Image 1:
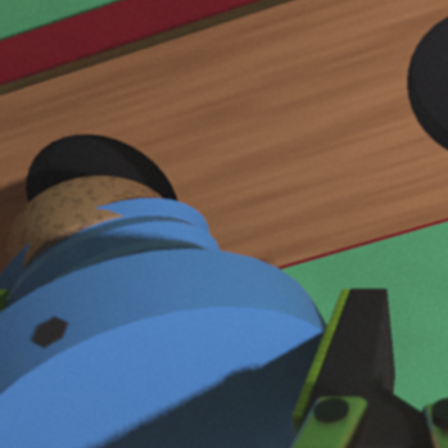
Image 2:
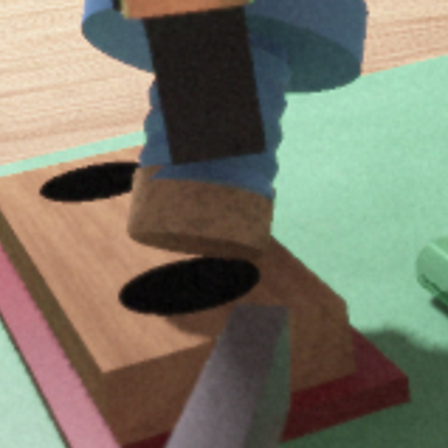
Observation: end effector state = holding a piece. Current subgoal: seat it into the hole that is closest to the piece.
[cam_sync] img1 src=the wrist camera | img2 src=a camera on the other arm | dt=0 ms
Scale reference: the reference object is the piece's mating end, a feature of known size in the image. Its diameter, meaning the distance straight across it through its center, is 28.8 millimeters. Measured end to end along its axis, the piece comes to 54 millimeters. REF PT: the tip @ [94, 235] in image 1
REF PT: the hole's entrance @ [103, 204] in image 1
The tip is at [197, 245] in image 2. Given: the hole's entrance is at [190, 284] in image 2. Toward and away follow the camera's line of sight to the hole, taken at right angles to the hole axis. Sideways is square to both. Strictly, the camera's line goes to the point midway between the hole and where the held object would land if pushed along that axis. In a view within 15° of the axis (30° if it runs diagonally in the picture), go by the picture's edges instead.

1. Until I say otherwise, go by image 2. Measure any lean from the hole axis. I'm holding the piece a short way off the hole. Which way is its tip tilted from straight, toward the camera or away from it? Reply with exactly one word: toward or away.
toward

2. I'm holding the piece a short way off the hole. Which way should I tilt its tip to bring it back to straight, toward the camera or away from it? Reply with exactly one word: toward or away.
away

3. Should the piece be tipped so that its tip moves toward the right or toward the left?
Its tip should move toward the right.

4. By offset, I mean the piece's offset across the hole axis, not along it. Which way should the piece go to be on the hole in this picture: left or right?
left

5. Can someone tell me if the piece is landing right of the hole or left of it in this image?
It's landing right of it.
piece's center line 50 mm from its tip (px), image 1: [165, 428]
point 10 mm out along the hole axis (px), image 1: [81, 226]
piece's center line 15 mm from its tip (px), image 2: [207, 175]
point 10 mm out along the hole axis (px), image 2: [181, 240]
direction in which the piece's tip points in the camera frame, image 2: [-0.09, 0.98, -0.17]
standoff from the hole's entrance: 0.0079 m
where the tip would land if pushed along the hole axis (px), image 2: [204, 280]
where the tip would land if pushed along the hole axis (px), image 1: [111, 217]
